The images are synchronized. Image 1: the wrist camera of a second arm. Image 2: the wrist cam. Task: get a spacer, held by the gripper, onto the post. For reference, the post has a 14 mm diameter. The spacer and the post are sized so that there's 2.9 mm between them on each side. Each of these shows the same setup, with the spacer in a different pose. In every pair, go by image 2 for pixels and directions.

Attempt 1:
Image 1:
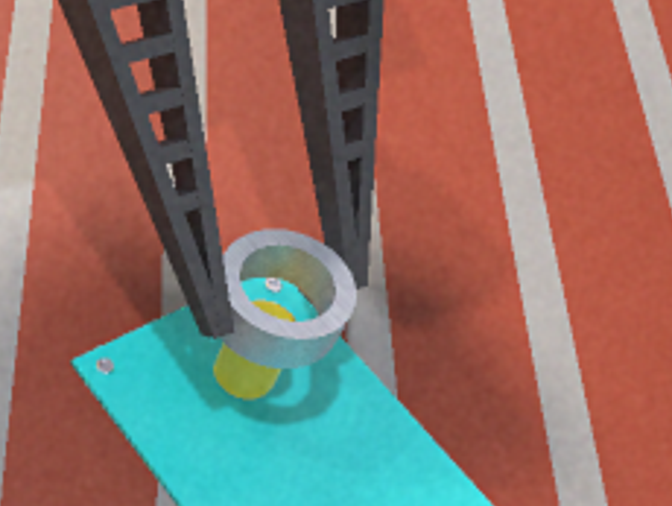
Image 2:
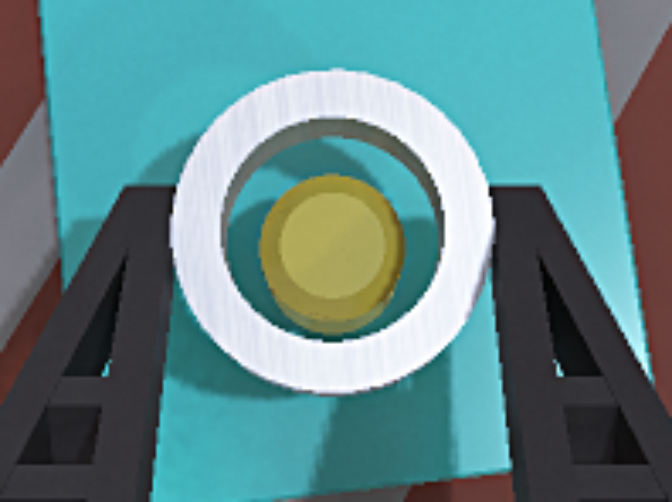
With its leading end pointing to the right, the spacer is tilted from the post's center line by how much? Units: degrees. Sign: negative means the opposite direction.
0
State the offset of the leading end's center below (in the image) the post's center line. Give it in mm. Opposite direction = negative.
0
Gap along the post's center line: 2 mm

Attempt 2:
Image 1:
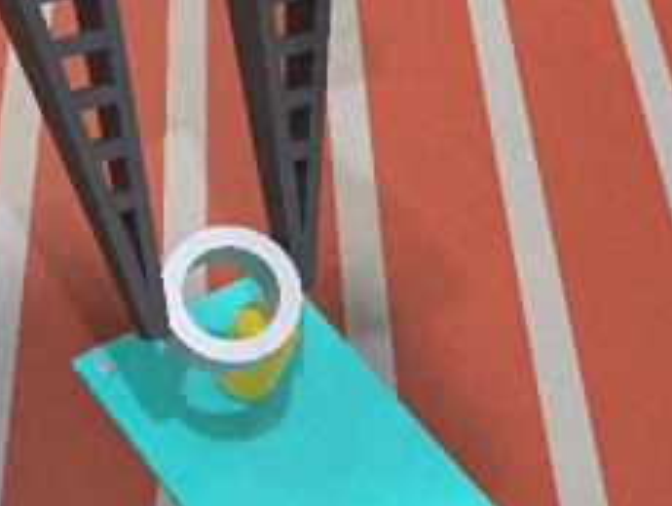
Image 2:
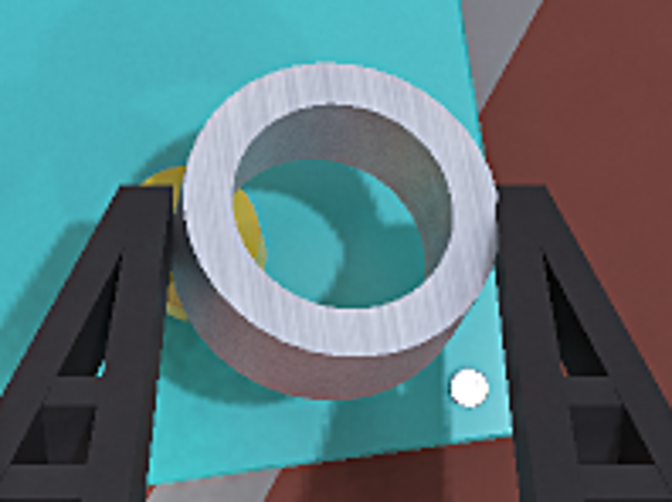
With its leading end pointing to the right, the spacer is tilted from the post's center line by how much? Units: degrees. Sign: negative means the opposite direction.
-11
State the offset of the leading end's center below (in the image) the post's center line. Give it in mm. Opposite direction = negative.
3
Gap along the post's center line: 7 mm

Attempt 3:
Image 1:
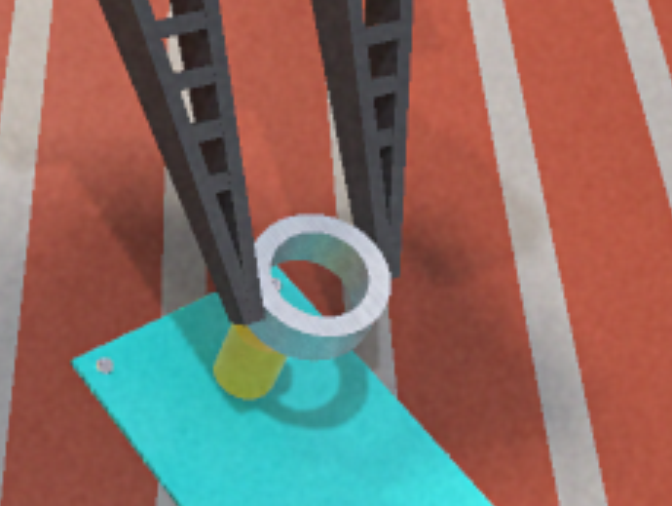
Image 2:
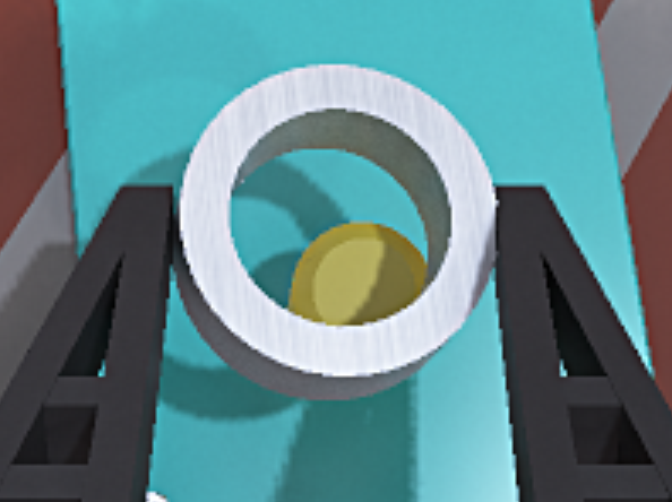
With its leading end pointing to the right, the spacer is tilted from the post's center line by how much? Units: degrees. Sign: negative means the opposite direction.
-5
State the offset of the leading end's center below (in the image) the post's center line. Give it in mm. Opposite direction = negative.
-2
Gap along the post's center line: 8 mm

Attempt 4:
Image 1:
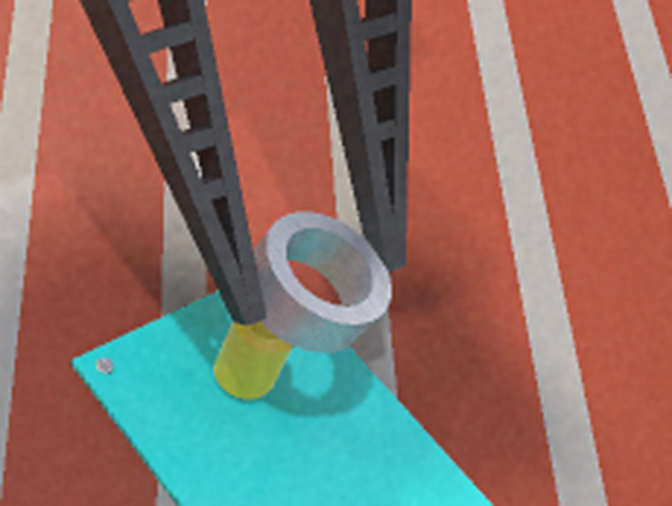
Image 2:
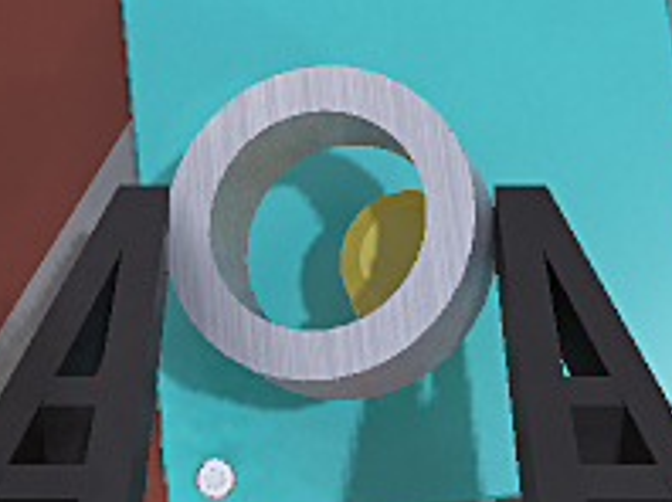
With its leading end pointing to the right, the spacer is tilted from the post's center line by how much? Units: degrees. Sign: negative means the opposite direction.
12
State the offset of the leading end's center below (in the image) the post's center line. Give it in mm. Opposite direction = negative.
0
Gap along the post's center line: 6 mm

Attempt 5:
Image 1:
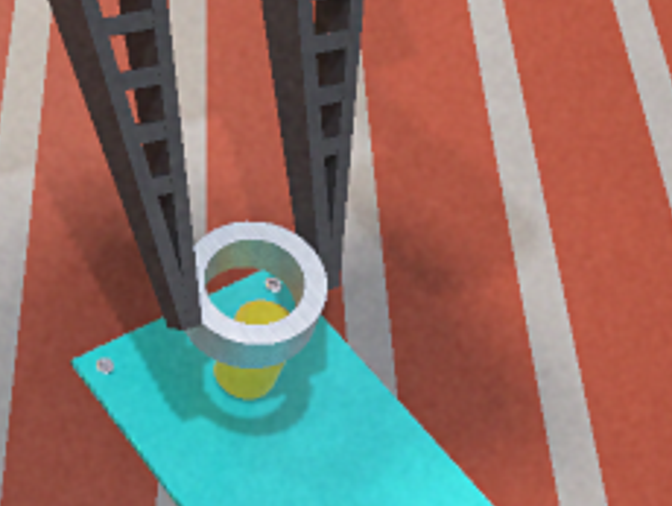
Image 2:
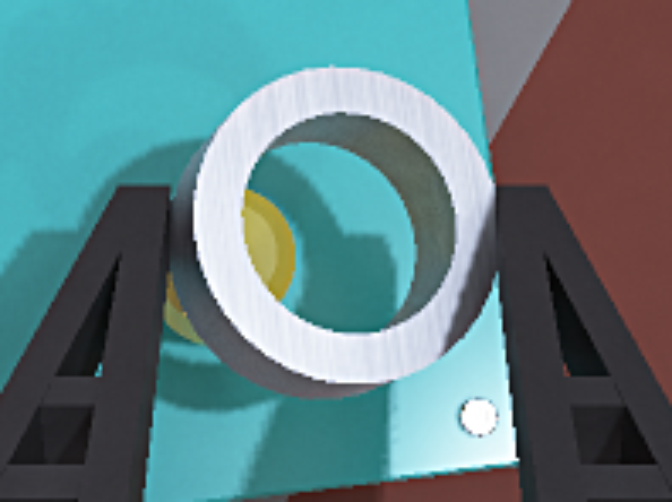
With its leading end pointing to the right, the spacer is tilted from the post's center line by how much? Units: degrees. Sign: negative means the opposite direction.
-11
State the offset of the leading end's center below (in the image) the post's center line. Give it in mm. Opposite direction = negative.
0
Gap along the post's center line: 8 mm

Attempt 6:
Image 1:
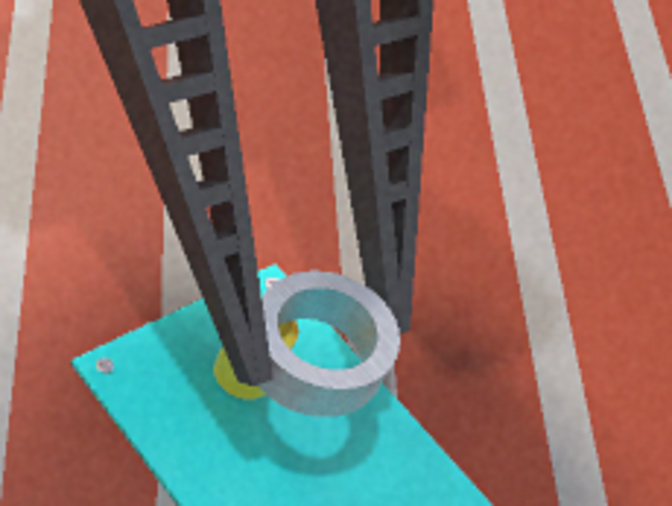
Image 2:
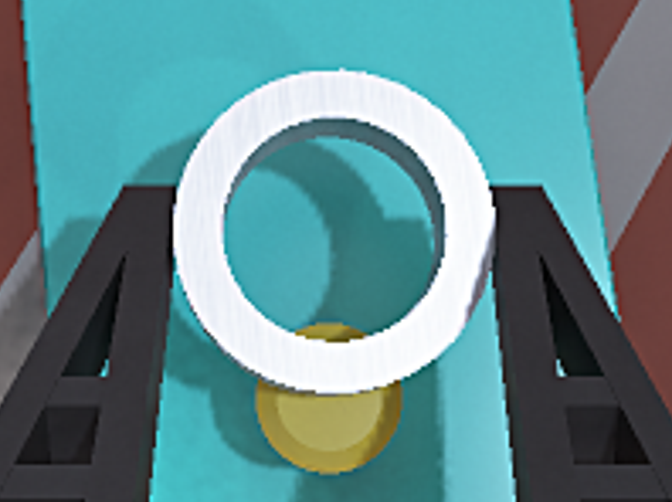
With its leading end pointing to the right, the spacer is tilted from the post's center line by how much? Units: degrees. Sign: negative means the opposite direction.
-2
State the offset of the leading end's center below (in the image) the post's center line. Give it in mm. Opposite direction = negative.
-14
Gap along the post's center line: 5 mm
